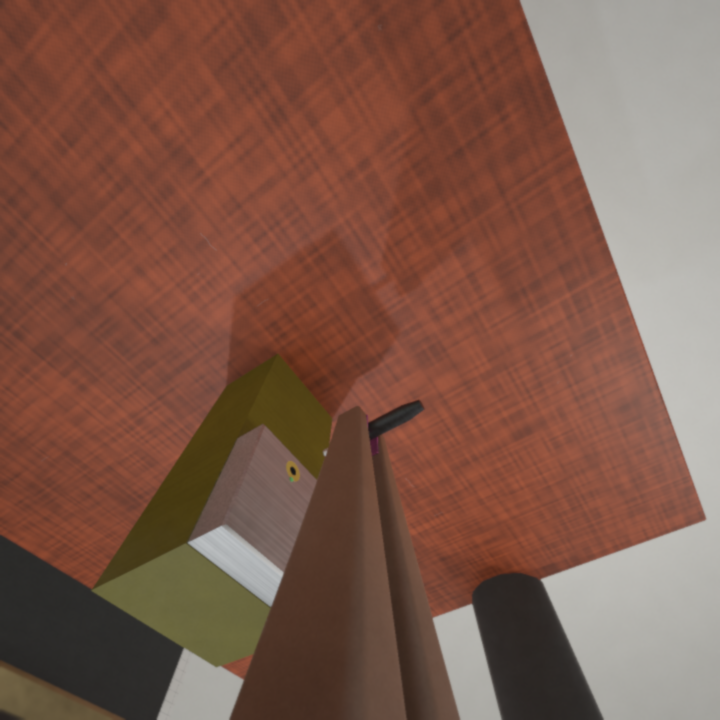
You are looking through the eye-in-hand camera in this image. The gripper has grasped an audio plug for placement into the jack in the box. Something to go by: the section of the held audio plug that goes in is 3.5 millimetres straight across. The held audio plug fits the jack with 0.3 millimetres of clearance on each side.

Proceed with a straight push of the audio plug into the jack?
Yes. It's lined up and straight, so slide it straight in.

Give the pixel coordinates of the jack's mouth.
(293, 470)

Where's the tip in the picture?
(324, 454)

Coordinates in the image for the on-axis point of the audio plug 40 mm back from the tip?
(408, 411)

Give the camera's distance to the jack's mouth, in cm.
16.3 cm

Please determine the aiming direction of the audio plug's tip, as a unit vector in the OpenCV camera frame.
[-0.84, 0.48, 0.25]

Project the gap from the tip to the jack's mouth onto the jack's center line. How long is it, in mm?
16.7 mm

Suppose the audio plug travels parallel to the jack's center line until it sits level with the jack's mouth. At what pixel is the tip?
(293, 470)
